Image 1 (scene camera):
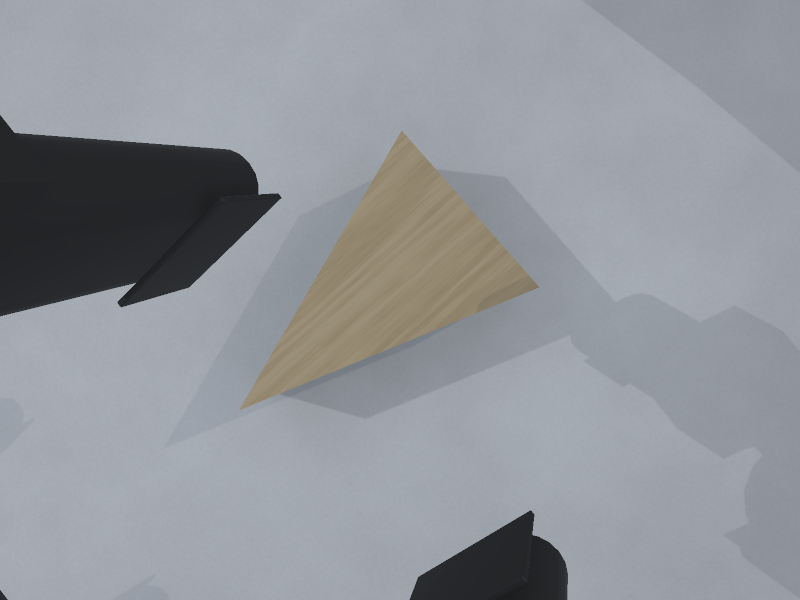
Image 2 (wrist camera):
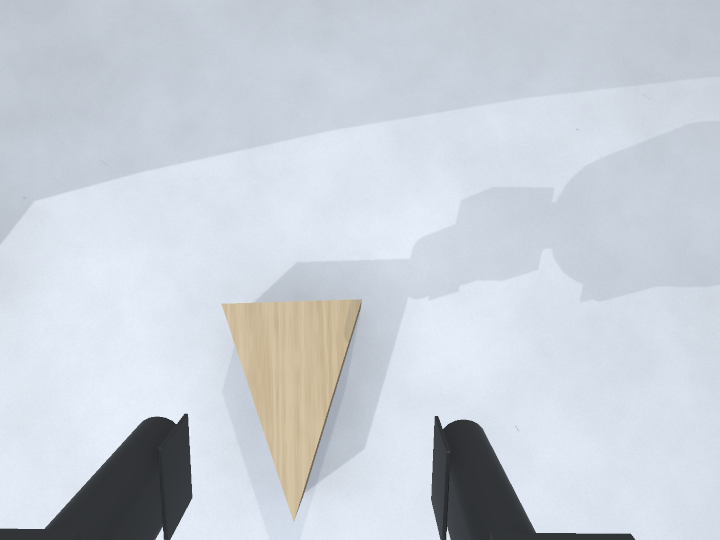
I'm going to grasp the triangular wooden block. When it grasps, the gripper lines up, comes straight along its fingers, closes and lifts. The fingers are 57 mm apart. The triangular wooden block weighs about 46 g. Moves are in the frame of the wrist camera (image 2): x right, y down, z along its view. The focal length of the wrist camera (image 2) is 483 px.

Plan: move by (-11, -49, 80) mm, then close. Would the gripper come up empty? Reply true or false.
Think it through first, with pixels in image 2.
Open fingertips: (232, 256) and (374, 258)
Their height above the table: 30 mm
Way in: clear.
Between the pads: nothing. They close 3 mm to the side of it.
Answer: true

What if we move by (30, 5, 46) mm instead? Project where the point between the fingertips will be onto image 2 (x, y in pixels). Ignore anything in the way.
(417, 417)

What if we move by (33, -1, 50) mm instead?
(422, 397)

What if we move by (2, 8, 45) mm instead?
(332, 427)

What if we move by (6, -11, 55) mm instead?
(343, 365)

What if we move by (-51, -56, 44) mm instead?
(167, 235)

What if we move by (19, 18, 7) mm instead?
(390, 519)

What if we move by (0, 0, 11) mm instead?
(316, 441)
